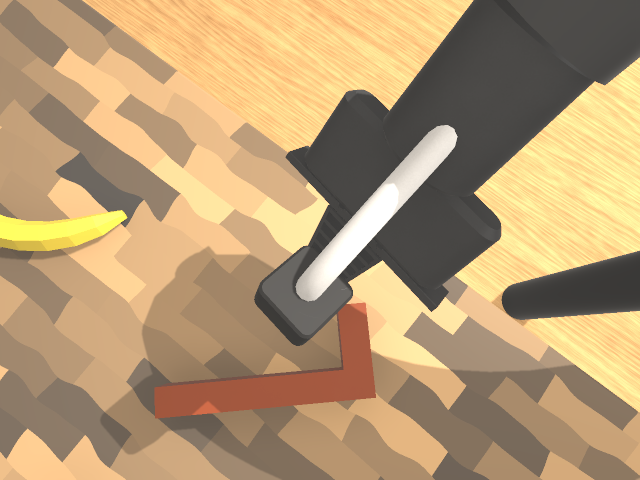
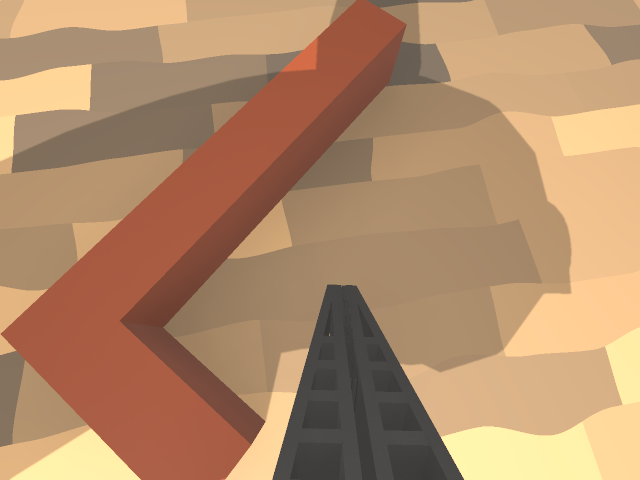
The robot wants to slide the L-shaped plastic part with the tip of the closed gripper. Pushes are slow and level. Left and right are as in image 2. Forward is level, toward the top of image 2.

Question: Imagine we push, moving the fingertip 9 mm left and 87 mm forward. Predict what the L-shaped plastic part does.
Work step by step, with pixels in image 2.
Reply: The push goes from [340, 298] to [316, 87].
In image 2, it goes mostly up.
The center of mass is at [232, 219].
The push's line passes right of the center of mass.
Pushing up, right of the center of mass, turns it counterclockwise.
Answer: It slides, and turns counterclockwise by about 10° (seen from above).

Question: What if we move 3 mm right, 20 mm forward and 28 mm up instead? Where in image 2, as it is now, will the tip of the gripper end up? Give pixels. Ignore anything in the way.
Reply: [360, 212]

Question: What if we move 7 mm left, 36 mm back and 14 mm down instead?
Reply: [319, 410]

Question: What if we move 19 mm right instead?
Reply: [397, 298]
